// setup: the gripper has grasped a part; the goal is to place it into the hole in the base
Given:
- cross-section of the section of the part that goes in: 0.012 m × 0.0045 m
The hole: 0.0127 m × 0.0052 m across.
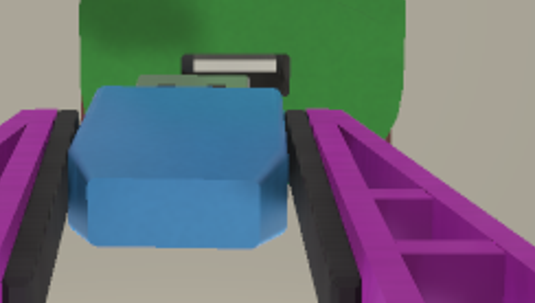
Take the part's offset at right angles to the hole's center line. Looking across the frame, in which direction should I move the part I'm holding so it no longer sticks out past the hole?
To the right.
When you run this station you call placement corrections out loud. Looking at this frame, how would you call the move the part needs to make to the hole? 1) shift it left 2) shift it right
2
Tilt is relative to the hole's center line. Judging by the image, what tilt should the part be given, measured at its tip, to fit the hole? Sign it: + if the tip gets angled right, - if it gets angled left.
-2.8°
